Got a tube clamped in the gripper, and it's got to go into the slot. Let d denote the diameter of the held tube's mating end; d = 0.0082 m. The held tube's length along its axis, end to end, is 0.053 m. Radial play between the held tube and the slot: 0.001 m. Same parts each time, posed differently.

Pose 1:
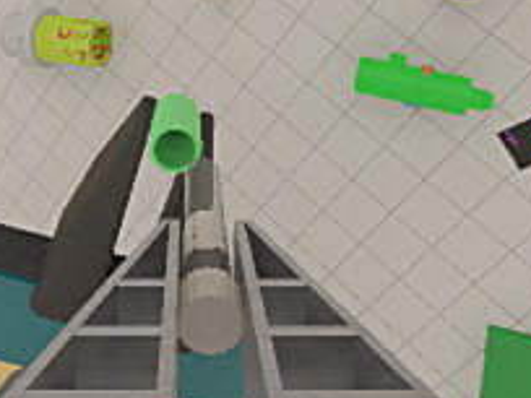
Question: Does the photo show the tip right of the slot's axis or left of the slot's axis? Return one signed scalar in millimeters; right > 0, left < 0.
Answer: 6.6
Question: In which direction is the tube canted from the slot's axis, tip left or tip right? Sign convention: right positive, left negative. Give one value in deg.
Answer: 0.0
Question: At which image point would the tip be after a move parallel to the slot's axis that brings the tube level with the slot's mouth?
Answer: (202, 169)

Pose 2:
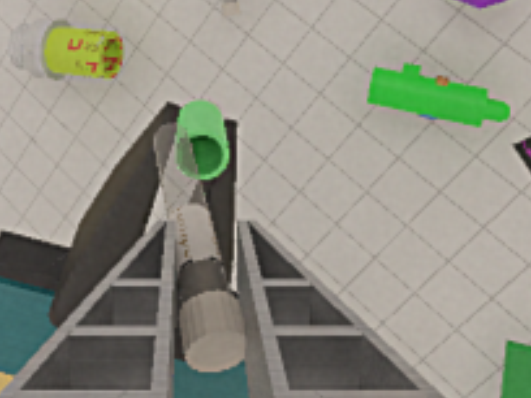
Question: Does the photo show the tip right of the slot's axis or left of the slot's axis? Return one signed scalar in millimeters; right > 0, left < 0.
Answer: -7.4
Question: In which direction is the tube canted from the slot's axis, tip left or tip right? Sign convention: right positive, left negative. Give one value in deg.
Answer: -9.5
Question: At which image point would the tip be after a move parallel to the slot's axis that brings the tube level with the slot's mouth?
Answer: (170, 134)

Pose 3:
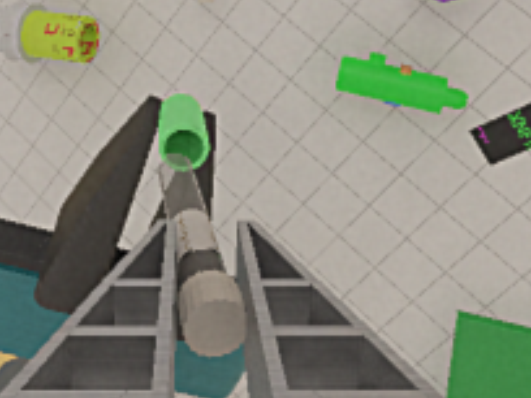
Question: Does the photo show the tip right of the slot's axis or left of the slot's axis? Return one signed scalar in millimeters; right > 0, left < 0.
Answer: -2.7
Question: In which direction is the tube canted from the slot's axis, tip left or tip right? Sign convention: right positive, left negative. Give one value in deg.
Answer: -5.3
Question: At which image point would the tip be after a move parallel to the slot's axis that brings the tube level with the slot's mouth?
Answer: (173, 152)
